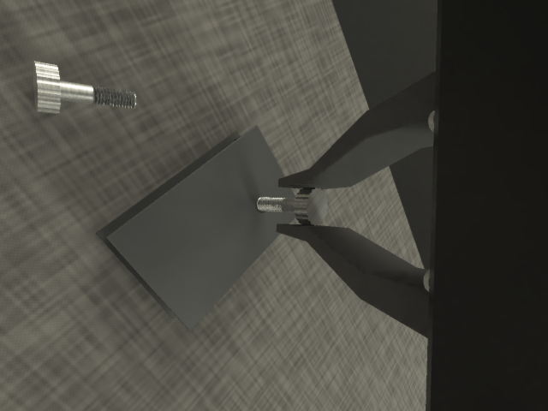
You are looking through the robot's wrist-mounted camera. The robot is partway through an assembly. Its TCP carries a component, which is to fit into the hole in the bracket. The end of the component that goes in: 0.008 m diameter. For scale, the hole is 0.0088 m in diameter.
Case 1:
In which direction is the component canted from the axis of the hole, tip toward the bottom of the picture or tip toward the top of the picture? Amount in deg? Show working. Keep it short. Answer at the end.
Tip at (261, 204)
30 mm back along its center line: (304, 206)
If it were straight, that would be at (298, 204)
The difference has a component of 1.2 px toward the bottom of the picture
At about 2.01 px/mm, that's 1.2 / 2.01 = 0.6 mm
Its tail end leans asin(0.6 / 30) = 1° that way, so its tip points toward the top of the picture
Answer: up, 1°
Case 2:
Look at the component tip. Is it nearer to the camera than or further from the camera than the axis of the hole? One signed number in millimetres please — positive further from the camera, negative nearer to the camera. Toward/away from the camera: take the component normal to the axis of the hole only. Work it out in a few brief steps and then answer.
Tip at (261, 204), hole at (261, 205)
Gap along the axis ≈ 2.6 mm
Pushed straight in, it lands at (258, 203)
Its miss has a component of 3.4 px nearer to the camera
Scale that way ≈ 1.39 px/mm
Offset = 3.4 / 1.39 = 2.4 mm
Answer: -2.4
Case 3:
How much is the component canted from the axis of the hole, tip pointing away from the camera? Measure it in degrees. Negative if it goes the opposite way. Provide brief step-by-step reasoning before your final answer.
Tip at (261, 204)
30 mm back along its center line: (304, 206)
If it were straight, that would be at (298, 204)
The difference has a component of 7.3 px further from the camera
At about 1.43 px/mm, that's 7.3 / 1.43 = 5.1 mm
Its tail end leans asin(5.1 / 30) = 10° that way, so its tip points nearer to the camera
Answer: -10
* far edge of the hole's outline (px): (267, 205)
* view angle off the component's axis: 47°
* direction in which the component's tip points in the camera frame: [-0.76, -0.04, 0.65]
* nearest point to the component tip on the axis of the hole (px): (264, 205)
